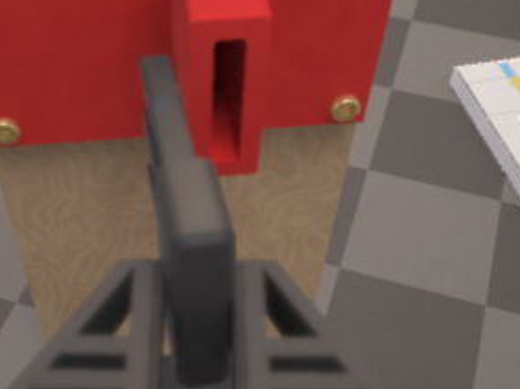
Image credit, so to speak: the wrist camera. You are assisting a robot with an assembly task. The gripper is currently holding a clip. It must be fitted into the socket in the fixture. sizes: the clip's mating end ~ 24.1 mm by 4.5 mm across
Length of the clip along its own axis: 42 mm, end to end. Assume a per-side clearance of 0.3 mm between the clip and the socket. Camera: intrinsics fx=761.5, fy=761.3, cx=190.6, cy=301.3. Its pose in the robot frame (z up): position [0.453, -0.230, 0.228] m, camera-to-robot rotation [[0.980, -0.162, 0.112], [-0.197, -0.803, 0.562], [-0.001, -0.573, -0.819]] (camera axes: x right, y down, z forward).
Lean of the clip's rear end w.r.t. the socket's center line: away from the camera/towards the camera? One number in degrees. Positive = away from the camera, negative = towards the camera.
-6

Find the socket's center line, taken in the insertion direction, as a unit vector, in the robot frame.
[0.10, 1.00, 0.00]
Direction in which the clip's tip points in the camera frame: [-0.16, -0.74, 0.66]

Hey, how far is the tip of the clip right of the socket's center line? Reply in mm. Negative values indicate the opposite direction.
-11.1

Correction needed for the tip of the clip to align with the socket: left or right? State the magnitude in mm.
11.1 mm right

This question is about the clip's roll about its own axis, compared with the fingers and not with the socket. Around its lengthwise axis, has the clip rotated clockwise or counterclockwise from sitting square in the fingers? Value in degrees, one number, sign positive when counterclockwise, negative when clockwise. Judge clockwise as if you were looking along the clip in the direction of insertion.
1
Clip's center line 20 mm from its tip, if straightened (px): [168, 214]
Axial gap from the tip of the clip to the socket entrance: 1.5 mm

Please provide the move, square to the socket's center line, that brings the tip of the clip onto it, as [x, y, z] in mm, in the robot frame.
[11.1, -1.1, 0.3]
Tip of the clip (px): [157, 118]

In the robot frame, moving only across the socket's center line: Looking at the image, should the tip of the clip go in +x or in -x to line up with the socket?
+x
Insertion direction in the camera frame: [-0.10, -0.82, 0.57]
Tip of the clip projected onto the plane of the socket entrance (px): [157, 112]
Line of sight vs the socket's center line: 41 degrees
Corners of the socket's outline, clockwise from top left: [213, 40], [247, 38], [239, 161], [210, 163]
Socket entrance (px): [227, 105]

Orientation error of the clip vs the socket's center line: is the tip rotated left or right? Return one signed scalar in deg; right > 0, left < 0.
-4

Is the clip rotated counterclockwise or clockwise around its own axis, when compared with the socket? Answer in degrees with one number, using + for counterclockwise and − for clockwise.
0
